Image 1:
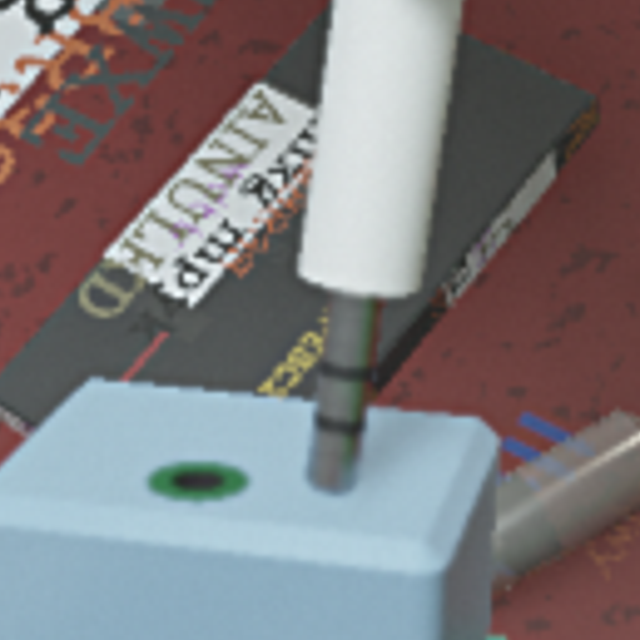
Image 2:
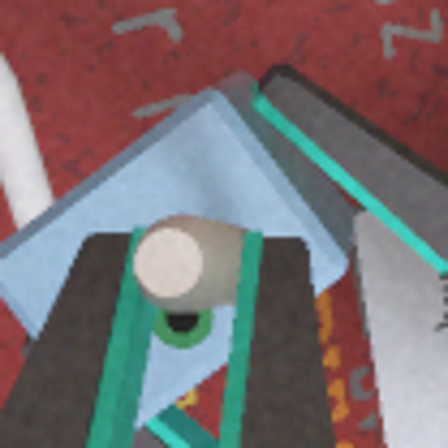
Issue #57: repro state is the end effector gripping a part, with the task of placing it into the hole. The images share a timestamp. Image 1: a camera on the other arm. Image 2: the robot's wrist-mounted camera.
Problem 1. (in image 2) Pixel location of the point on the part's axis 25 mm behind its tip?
[217, 264]
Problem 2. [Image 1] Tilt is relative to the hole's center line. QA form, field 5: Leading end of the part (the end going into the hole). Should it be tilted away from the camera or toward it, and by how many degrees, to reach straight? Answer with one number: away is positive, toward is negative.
7°
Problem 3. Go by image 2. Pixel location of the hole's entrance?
[182, 316]
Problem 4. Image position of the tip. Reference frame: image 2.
[246, 265]
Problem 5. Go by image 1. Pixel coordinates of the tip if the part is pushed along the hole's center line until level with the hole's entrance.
[329, 494]
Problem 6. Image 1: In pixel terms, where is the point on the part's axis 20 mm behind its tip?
[372, 187]
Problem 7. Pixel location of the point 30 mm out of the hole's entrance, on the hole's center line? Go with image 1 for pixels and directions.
[196, 27]
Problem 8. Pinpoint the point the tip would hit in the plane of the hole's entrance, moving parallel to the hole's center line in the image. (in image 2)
[246, 265]
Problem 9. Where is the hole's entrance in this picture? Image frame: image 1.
[198, 481]
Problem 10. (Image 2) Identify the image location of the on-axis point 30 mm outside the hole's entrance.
[140, 379]
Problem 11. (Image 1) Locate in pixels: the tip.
[330, 489]
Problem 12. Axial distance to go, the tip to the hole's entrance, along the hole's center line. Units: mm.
0.4 mm
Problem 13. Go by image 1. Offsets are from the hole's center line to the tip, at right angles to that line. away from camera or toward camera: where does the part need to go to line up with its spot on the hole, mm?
away from camera, 2.0 mm
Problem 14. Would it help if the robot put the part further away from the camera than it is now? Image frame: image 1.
Yes
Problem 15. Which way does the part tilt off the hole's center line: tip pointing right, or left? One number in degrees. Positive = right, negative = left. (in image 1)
-7
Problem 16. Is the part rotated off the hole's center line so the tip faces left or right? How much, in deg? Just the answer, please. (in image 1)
7° left
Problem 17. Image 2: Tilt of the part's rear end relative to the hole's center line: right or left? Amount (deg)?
1° left
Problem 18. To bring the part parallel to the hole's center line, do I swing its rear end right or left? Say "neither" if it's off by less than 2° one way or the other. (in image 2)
neither
